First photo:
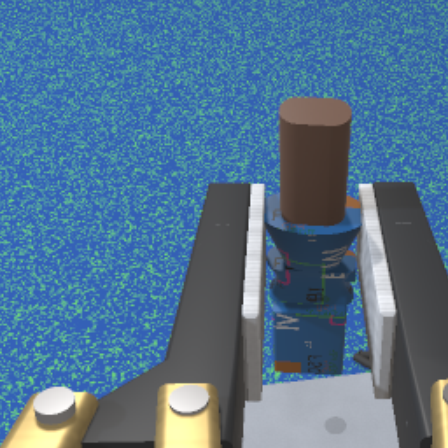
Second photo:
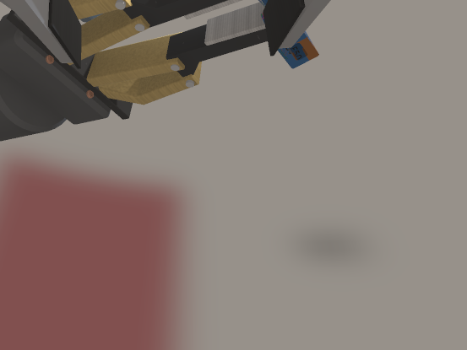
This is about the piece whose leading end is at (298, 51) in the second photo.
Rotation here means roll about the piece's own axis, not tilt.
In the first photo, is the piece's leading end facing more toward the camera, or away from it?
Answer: away
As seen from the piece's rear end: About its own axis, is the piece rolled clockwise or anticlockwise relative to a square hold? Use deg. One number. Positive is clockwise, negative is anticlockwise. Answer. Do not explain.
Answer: 5
